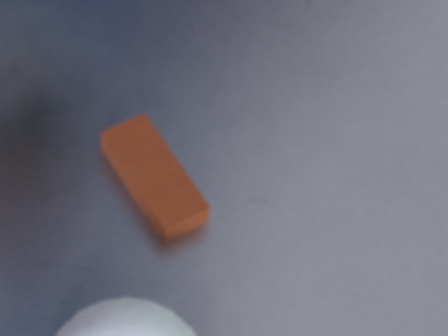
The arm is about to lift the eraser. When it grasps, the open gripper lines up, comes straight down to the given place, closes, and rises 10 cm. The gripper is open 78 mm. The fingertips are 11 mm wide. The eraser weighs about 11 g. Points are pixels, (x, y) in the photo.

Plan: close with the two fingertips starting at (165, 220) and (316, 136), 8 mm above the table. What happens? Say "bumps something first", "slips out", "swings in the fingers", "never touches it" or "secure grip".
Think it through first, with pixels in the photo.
Way in: a finger hits the eraser at (155, 205).
Answer: bumps something first
